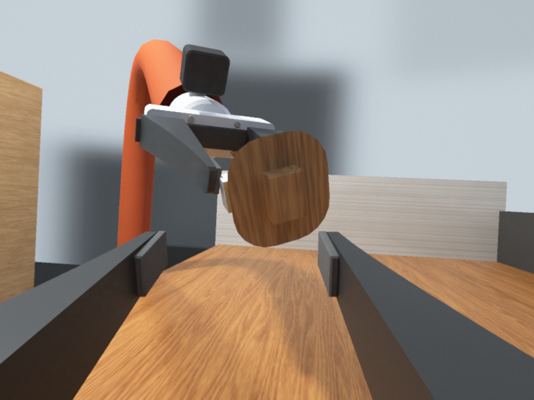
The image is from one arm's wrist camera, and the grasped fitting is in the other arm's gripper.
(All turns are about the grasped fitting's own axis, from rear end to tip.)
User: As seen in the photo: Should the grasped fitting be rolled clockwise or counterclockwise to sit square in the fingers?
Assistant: Clockwise

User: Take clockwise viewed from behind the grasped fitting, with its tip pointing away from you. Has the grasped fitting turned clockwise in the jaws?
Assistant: Yes

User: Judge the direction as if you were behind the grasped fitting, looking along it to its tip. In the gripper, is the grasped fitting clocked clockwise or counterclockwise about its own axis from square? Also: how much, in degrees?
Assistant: 17° clockwise

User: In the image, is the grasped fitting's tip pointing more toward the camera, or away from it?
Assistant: Toward

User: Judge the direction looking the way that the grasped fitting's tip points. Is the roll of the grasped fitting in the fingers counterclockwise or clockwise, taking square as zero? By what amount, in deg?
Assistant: 17° clockwise
